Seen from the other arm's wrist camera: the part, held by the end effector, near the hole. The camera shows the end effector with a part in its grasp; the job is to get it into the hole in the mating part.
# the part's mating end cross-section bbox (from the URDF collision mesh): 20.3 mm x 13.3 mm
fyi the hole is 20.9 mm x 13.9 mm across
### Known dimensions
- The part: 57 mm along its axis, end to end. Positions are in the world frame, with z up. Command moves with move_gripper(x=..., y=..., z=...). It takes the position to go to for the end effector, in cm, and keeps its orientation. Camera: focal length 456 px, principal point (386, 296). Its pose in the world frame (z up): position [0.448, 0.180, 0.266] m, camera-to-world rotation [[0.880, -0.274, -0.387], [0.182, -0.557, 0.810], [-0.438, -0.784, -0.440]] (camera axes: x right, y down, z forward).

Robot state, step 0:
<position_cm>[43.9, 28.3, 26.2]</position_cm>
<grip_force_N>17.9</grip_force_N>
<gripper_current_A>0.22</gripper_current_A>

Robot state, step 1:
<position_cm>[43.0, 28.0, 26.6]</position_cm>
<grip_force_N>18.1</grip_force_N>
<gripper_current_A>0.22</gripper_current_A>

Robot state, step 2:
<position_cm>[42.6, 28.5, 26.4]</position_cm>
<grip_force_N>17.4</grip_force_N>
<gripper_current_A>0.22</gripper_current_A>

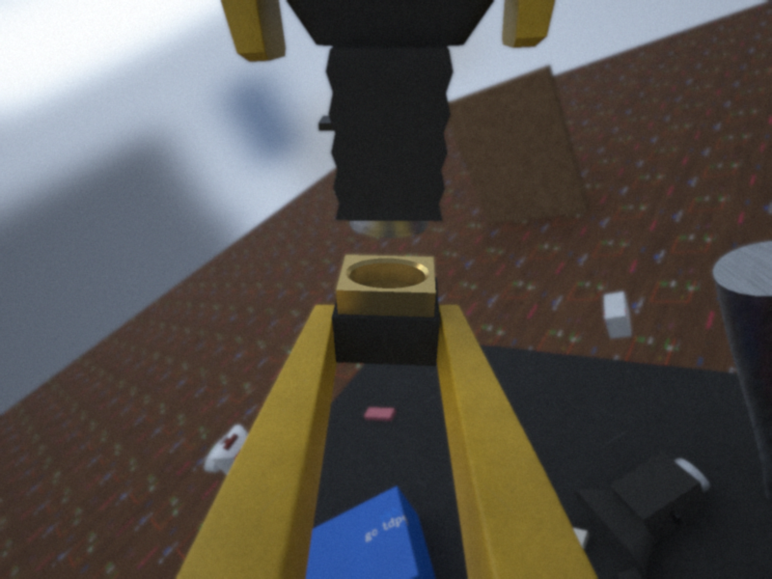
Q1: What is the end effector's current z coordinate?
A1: 26.4
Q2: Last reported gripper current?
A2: 0.22 A
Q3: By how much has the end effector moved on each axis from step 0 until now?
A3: [-1.3, 0.2, 0.2]
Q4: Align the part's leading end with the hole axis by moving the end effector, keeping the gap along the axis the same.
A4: move_gripper(x=42.6, y=28.4, z=26.4)
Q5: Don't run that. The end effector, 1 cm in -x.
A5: move_gripper(x=41.6, y=28.5, z=26.4)
